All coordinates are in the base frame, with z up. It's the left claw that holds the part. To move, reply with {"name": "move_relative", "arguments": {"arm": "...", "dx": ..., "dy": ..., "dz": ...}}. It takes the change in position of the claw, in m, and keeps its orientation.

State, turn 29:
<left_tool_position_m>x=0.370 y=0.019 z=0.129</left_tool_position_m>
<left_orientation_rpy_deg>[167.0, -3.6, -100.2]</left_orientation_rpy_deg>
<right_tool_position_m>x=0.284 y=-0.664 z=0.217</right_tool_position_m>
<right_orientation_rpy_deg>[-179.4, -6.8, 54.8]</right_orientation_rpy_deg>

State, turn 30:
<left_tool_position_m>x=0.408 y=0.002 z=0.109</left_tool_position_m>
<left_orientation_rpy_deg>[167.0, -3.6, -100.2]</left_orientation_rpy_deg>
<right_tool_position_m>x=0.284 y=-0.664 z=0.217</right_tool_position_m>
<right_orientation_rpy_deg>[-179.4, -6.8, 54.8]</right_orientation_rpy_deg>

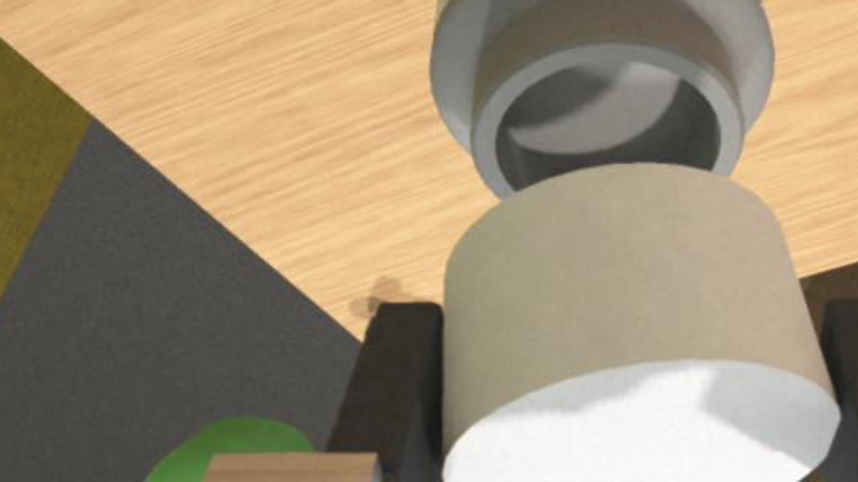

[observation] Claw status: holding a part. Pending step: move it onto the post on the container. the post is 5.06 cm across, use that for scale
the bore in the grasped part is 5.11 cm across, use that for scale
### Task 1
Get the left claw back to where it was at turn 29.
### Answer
{"name": "move_relative", "arguments": {"arm": "left", "dx": -0.038, "dy": 0.017, "dz": 0.020}}
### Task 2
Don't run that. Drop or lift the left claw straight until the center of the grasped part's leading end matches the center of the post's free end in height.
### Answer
{"name": "move_relative", "arguments": {"arm": "left", "dx": 0.000, "dy": 0.000, "dz": -0.029}}
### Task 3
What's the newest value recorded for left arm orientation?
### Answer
[167.0, -3.6, -100.2]
